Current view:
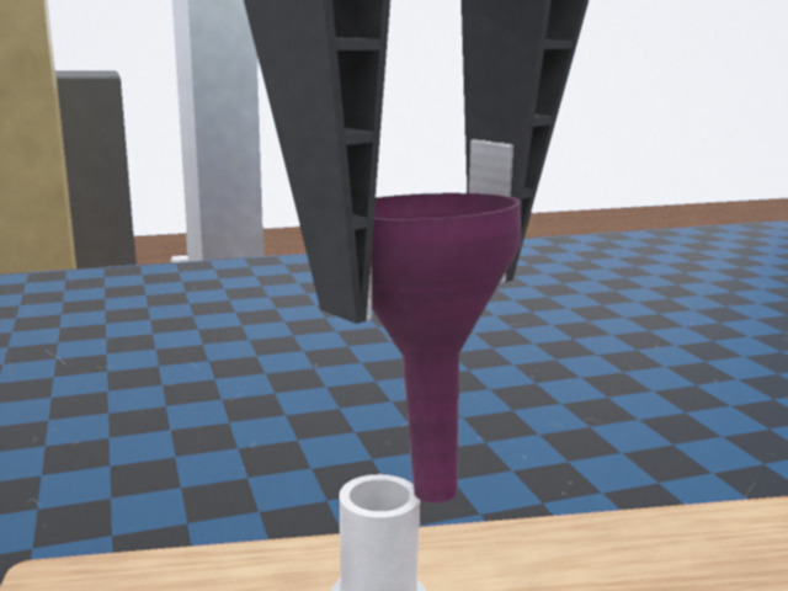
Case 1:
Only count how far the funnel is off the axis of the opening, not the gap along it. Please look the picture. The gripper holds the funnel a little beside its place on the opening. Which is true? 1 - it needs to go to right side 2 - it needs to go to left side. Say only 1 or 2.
2

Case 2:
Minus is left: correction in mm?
-14 mm

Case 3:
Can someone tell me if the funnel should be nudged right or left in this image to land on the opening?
It should be nudged left.

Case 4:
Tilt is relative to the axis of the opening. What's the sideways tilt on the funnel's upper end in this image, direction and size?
Left, 4°

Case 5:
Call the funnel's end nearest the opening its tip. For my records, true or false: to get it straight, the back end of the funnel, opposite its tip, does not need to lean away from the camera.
True

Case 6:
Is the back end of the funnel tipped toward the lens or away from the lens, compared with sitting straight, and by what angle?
Away from the lens, 3°

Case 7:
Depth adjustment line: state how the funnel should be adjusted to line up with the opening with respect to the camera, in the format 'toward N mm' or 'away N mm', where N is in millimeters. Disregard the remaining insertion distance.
away 3 mm

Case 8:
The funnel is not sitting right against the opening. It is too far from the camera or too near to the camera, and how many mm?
Too near to the camera, by 3 mm.

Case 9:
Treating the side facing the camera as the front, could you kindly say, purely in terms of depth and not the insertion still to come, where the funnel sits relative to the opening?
In front of it
